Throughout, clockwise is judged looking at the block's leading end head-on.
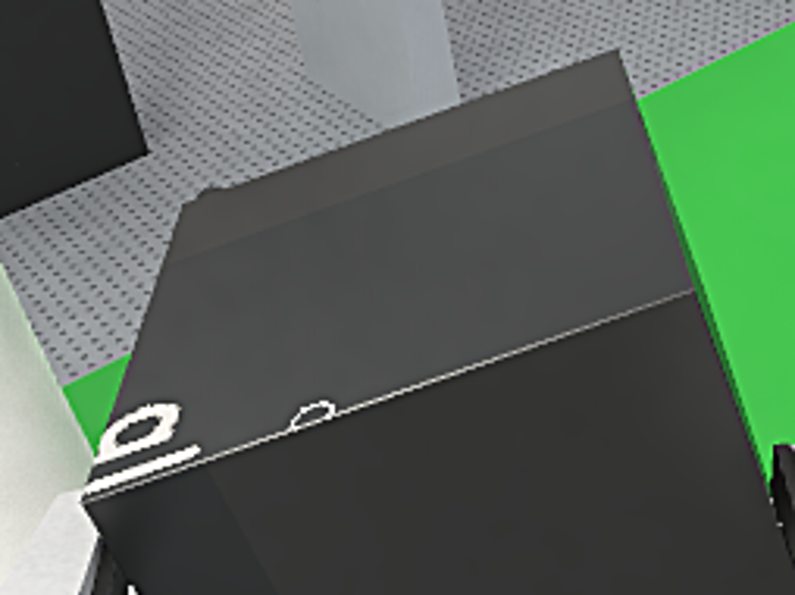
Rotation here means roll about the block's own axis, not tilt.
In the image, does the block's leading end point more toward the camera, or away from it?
away
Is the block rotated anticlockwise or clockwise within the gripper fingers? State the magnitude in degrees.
19° clockwise
